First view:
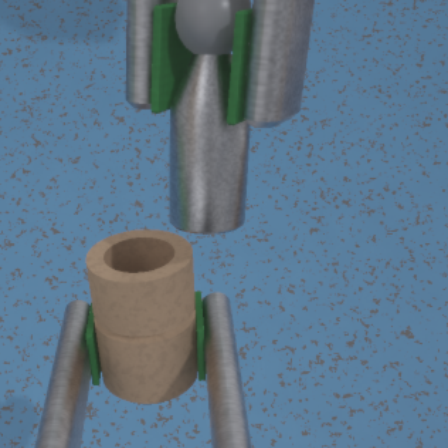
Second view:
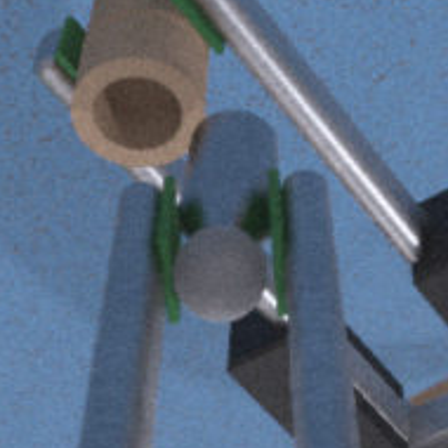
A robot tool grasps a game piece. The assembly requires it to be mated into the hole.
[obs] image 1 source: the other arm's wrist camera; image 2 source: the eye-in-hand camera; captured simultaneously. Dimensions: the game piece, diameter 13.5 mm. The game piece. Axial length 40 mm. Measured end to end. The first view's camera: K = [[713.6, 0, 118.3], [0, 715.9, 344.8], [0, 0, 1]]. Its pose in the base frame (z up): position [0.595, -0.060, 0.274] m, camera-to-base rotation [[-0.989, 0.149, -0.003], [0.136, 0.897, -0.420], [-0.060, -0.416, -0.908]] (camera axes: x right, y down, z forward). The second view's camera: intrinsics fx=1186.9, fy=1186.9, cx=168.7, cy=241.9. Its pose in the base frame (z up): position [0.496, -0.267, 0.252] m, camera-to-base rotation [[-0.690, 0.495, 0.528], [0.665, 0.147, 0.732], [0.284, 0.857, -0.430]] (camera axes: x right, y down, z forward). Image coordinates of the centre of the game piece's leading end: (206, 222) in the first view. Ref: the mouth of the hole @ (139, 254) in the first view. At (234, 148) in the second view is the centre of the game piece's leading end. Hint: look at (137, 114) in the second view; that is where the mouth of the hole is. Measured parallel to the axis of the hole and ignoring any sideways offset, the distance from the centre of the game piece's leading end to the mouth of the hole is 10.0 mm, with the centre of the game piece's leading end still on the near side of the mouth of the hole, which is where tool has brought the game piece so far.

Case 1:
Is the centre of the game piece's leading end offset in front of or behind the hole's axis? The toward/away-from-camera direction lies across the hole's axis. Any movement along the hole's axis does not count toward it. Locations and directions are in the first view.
in front
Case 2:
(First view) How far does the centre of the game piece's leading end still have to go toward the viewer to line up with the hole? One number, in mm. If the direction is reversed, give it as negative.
-8.5
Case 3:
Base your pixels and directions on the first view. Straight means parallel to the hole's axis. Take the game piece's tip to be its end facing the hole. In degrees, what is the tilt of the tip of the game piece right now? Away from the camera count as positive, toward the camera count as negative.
-8°
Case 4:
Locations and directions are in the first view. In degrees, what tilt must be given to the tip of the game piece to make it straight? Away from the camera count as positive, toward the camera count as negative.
+8°
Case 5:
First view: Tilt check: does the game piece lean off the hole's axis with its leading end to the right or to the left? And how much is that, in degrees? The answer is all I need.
left, 4 degrees
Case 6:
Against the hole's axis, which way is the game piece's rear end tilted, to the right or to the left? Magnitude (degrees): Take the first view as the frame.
right, 4 degrees
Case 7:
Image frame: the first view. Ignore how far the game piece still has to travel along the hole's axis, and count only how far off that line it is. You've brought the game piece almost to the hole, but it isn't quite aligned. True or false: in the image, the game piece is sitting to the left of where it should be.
False
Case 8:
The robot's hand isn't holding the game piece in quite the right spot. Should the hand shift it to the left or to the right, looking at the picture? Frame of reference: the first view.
It should shift it to the left.
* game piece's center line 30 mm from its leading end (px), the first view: (212, 41)
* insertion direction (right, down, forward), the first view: [0.10, 0.80, 0.59]
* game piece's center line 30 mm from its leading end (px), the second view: (222, 258)
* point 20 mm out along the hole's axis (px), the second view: (126, 194)
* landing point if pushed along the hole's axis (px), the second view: (236, 109)
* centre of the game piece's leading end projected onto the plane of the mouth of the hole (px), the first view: (208, 271)
